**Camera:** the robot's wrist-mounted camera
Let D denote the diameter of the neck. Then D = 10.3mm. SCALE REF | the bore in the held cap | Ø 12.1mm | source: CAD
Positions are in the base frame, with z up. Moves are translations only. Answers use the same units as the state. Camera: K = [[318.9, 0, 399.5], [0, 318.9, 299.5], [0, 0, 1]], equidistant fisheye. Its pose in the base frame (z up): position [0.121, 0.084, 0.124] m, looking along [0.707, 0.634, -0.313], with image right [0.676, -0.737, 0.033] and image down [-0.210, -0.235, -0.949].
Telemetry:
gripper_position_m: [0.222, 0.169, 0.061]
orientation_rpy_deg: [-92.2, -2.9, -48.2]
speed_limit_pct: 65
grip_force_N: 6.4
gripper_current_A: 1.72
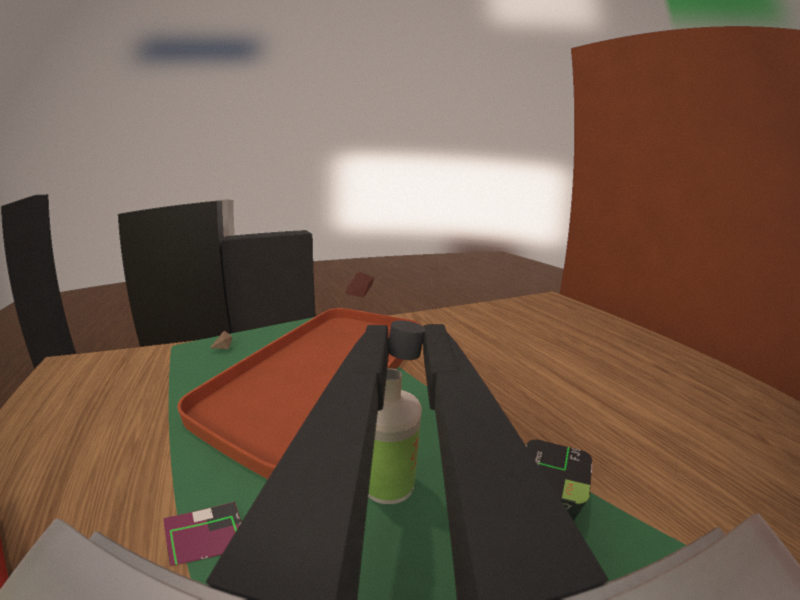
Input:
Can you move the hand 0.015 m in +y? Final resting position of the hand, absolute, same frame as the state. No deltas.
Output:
[0.222, 0.184, 0.061]

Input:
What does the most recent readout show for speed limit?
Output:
65%

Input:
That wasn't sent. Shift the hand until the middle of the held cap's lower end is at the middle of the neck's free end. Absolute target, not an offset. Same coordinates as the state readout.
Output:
[0.217, 0.172, 0.051]
